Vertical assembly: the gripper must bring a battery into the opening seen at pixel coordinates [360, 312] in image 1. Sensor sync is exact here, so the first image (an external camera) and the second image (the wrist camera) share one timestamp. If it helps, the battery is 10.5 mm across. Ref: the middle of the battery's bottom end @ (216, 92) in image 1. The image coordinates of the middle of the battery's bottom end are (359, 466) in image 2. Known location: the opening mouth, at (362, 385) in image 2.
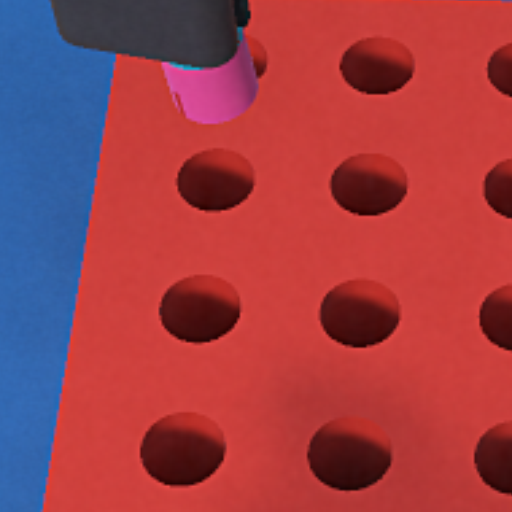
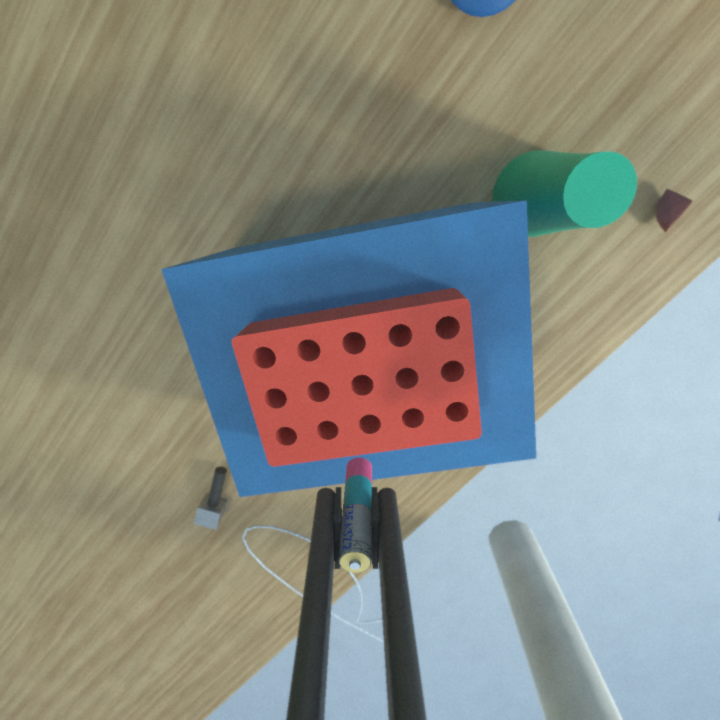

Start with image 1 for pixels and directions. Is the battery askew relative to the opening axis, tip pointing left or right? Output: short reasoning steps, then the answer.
Tip at (216, 92)
10 mm back along its center line: (200, 39)
If it were straight, that would be at (208, 39)
The difference has a component of 8.5 px left
At about 8.48 px/mm, that's 8.5 / 8.48 = 1.0 mm
Its rear end leans asin(1.0 / 10) = 6° that way, so its tip points right
Answer: right

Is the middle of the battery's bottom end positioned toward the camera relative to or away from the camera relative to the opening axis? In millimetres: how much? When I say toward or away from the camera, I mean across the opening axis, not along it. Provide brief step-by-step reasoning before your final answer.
Image 1: tip at (216, 92), opening at (360, 312)
Image 2: tip at (359, 466), opening at (362, 385)
Let g be the gap along the axis, d the offset away from image 1's camera, and s the offset to the right in image 1
s ≈ -15.4 mm
In image 1 it looks 28.3 mm out along the axis: 0.54 g + 0.84 d + 0.04 s = 28.3
In image 2 it looks 1.1 mm across the axis (right is positive): -0.92 d - 0.4 s = 1.1
Solving: g = 45.0 mm, d = 5.5 mm
Answer: 5.5 mm away

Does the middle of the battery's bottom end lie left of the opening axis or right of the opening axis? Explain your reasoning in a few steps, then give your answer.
Tip at (216, 92), opening at (360, 312)
Gap along the axis ≈ 45.1 mm
Pushed straight in, it lands at (246, 292)
Its miss has a component of 110.5 px left
Scale that way ≈ 7.16 px/mm
Offset = 110.5 / 7.16 = 15.4 mm
Answer: left
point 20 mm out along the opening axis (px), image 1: (354, 231)
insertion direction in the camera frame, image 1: [-0.03, 0.56, 0.82]
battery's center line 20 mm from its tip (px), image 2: (357, 504)
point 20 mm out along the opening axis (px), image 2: (360, 403)
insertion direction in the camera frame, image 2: [0.03, -0.35, 0.94]
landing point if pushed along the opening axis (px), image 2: (362, 414)

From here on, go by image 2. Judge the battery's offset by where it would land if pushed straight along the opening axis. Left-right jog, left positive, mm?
1.0 mm

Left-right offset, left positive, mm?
-1.0 mm
